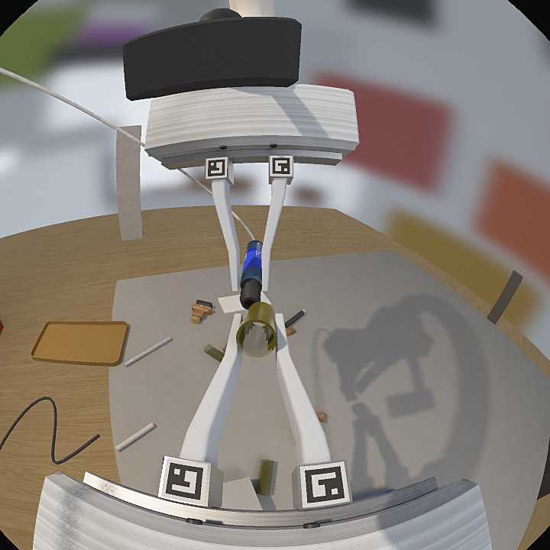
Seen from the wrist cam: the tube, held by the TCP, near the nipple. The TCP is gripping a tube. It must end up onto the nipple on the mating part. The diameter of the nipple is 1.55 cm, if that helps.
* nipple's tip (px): [249, 303]
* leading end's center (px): [260, 314]
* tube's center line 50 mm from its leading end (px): [256, 337]
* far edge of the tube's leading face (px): [259, 327]
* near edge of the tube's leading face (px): [262, 301]
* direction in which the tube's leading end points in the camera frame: [-0.01, -0.07, 1.00]
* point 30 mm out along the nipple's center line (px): [246, 335]
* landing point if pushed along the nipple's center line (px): [261, 306]
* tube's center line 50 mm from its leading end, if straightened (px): [259, 378]

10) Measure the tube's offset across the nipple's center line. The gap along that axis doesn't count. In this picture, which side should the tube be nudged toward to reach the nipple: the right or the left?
It should be nudged toward the left.

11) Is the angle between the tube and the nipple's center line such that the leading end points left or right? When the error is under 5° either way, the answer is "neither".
neither

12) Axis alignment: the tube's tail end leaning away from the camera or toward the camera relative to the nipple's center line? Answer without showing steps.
toward
